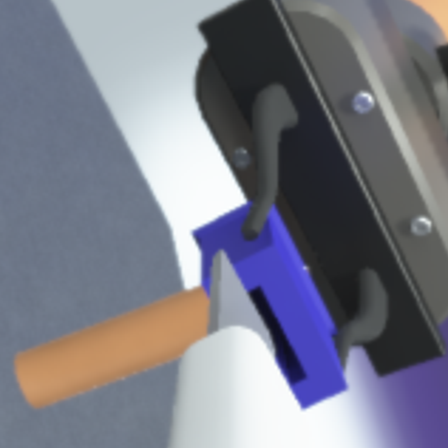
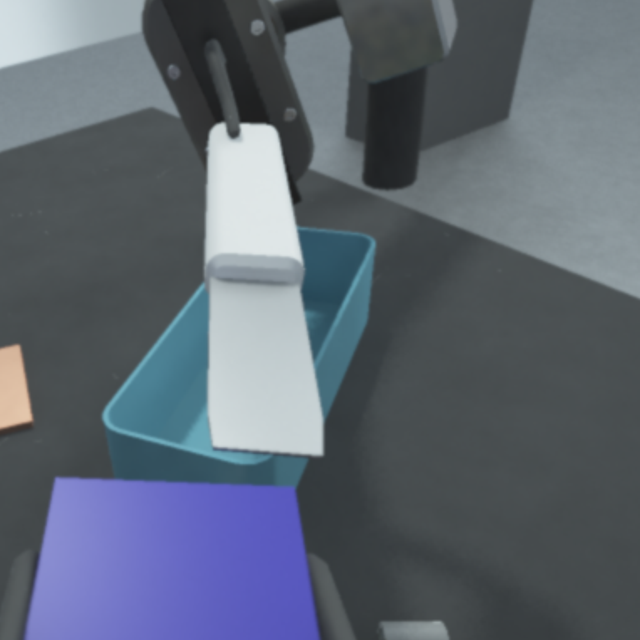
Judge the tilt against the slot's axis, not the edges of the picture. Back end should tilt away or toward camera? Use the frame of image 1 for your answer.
away

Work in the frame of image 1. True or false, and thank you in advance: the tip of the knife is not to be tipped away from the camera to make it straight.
True

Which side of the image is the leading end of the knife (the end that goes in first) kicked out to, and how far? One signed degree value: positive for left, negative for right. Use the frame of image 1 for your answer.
-2°

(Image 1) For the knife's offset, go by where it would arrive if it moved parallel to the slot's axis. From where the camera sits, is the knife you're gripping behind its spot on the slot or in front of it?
In front

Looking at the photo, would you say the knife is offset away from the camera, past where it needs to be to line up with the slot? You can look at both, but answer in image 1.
No

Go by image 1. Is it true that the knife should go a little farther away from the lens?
Yes

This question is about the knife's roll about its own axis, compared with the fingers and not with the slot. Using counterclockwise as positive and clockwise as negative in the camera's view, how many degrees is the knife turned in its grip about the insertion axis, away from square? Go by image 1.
+29°

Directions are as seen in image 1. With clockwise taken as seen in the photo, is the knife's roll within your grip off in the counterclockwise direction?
Yes

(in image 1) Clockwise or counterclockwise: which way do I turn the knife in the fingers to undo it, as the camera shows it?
clockwise

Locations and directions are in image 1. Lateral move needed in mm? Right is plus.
5 mm

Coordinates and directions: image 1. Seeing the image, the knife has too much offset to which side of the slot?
The left
